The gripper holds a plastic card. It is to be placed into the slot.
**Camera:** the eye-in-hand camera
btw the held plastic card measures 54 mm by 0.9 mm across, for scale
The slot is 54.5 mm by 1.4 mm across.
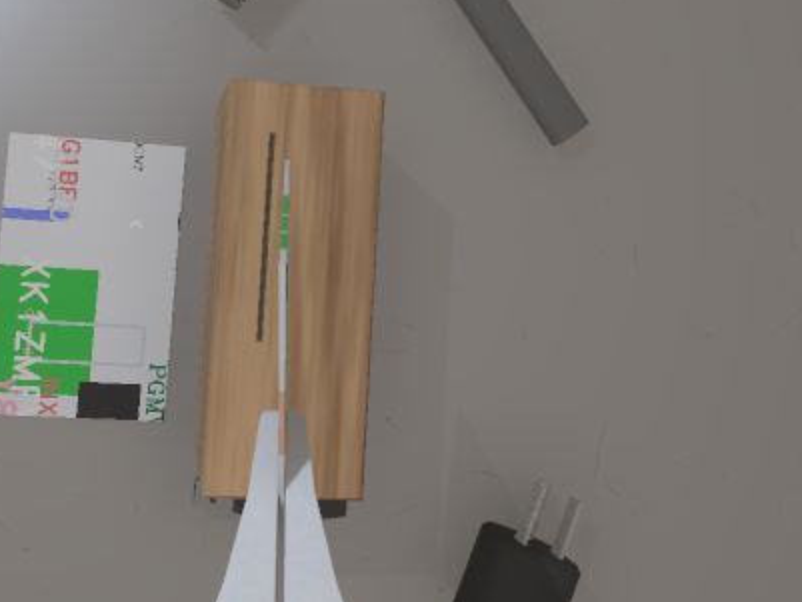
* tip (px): x=286, y=284
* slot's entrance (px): x=266, y=236
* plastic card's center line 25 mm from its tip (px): x=285, y=320
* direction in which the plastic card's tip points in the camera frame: [-0.01, -0.15, 0.99]

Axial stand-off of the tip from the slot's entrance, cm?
Hard to tell when looking along the axis: about 3.10 to 5.70 cm. A look from the side would settle it.
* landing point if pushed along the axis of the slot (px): x=262, y=272
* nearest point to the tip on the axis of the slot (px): x=290, y=240
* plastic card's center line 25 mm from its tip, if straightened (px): x=304, y=293

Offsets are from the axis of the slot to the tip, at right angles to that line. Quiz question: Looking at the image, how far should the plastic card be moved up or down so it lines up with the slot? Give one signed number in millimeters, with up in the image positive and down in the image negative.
+9.3 mm

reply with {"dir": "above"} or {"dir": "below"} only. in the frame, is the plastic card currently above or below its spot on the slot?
{"dir": "below"}

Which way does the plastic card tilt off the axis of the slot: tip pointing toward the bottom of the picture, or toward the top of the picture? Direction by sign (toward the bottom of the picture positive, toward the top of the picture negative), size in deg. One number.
-12

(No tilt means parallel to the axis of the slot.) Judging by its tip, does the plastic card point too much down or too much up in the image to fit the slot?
up

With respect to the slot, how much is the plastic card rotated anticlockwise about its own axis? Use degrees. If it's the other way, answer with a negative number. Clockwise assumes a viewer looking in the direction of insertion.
4

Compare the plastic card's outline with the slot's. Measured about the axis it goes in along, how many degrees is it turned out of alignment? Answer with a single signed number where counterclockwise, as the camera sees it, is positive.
+4 degrees

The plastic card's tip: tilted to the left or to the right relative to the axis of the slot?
right
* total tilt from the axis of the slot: 14 deg
